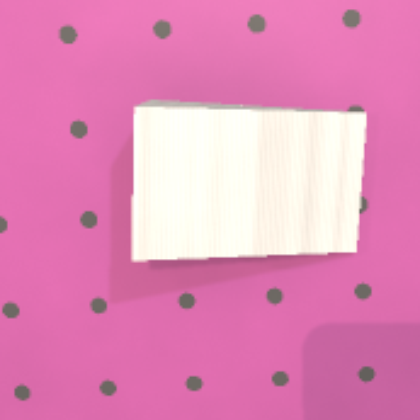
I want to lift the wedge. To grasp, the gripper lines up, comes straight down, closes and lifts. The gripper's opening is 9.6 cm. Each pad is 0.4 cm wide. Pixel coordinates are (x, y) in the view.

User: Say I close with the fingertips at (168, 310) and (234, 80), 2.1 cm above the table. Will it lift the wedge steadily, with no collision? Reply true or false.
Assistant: true
